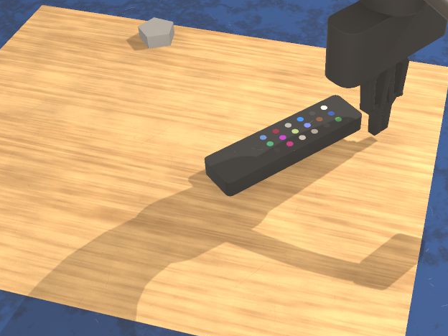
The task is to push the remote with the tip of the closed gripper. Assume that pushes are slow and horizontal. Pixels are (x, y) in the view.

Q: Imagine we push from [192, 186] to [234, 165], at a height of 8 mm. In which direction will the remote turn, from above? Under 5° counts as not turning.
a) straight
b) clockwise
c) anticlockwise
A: a

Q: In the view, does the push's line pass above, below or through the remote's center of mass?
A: Through it

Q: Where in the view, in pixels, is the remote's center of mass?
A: [285, 142]

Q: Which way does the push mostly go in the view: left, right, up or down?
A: right
